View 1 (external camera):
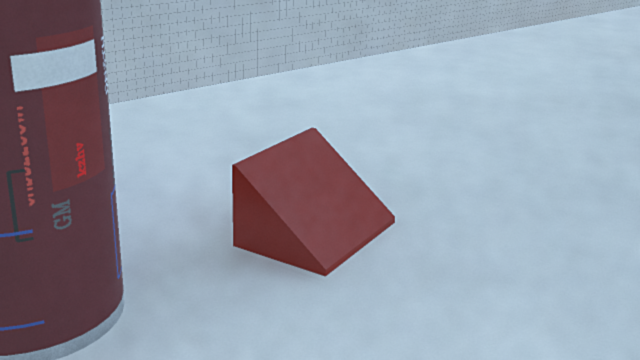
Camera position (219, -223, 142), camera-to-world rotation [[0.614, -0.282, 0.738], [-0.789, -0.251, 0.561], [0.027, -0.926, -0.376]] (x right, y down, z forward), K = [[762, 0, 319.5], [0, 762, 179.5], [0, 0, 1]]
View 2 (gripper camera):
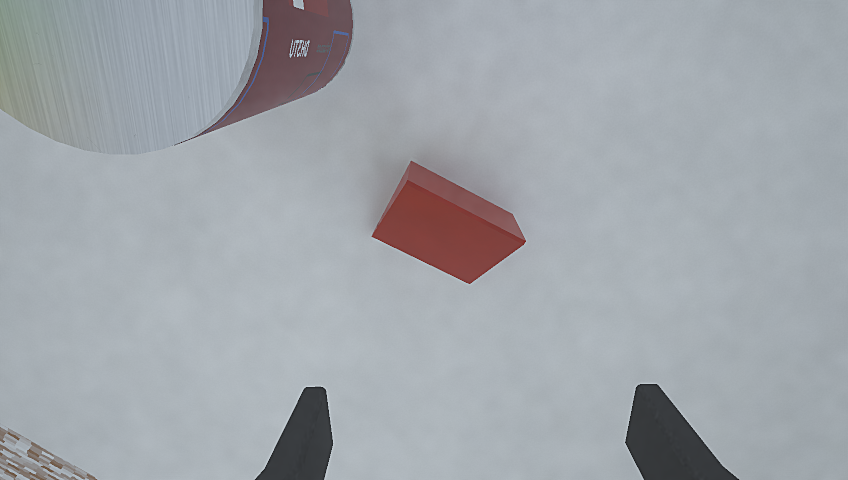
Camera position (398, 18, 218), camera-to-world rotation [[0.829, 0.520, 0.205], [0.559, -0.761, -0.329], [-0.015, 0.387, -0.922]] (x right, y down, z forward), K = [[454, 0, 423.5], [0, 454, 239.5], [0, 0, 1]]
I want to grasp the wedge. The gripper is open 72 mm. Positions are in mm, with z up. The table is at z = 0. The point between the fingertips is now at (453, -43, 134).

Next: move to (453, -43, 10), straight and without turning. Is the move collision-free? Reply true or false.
false

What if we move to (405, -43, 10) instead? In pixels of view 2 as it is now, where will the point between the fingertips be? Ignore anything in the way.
(369, 174)

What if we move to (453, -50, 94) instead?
(453, 341)
